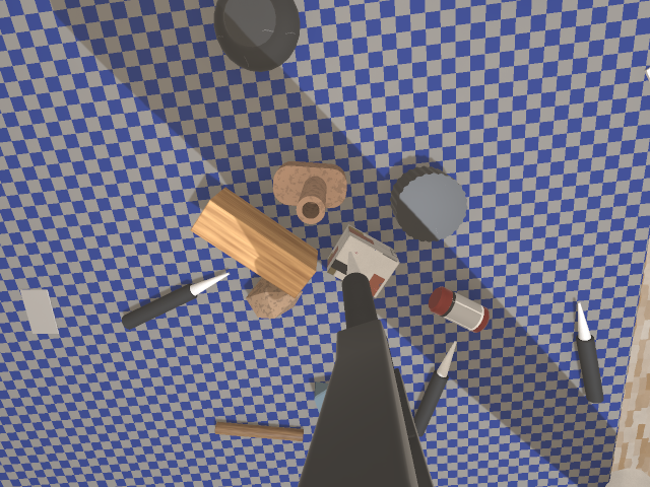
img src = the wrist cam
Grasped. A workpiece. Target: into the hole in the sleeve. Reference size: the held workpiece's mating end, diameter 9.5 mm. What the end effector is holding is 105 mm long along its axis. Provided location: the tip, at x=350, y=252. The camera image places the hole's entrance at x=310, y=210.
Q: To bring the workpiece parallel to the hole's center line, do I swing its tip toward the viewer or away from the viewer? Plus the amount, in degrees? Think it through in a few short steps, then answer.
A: If it were straight, the workpiece would be seen about 21° from end-on
It's seen about 26° from end-on
Its back end leans 26 - 21 = 5° away from the viewer, so its tip points toward the viewer
Final answer: 5° away
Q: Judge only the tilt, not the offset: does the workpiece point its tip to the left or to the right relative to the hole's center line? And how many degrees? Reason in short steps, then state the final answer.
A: Tip at x=350, y=252
50 mm back along its center line: x=358, y=299
If it were straight, that would be at x=354, y=291
The difference has a component of 3.6 px to the right
At about 2.15 px/mm, that's 3.6 / 2.15 = 1.7 mm
Its back end leans asin(1.7 / 50) = 2° that way, so its tip points to the left
Final answer: 2° left
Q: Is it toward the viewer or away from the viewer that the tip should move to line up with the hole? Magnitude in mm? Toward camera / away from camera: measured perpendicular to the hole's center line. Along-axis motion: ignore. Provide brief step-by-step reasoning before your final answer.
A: Tip at x=350, y=252, hole at x=310, y=210
Gap along the axis ≈ 7.2 mm
Pushed straight in, it lands at x=349, y=248
Its miss has a component of 37.8 px away from the viewer
Scale that way ≈ 1.62 px/mm
Offset = 37.8 / 1.62 = 23.3 mm
Final answer: 23.3 mm toward
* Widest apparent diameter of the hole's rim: 18 px
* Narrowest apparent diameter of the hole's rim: 17 px
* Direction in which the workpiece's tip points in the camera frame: [-0.02, -0.41, 0.91]
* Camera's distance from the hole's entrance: 23.5 cm
